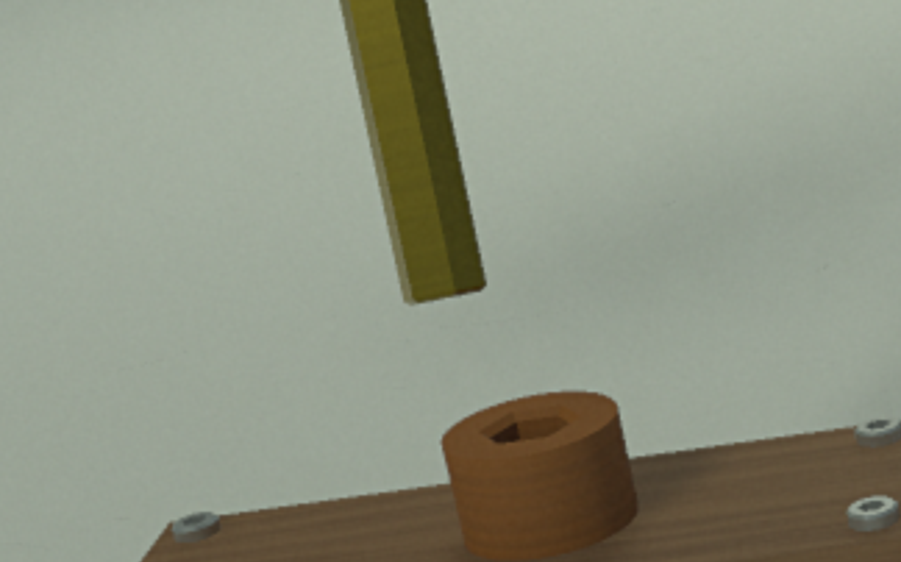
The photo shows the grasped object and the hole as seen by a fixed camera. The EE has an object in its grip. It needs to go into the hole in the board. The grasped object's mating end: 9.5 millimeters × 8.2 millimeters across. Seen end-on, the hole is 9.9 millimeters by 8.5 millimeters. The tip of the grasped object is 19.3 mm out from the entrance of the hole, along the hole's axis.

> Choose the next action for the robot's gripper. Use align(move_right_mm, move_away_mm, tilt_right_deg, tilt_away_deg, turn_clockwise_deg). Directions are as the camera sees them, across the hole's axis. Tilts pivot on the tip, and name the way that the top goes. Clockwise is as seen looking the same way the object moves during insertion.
align(5.8, 9.9, -1, -16, -3)
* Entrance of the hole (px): (529, 424)
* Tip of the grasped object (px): (446, 298)
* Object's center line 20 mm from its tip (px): (407, 114)
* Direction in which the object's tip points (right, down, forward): [0.20, 0.98, 0.08]
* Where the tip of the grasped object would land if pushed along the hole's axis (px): (484, 463)
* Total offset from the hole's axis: 11 mm
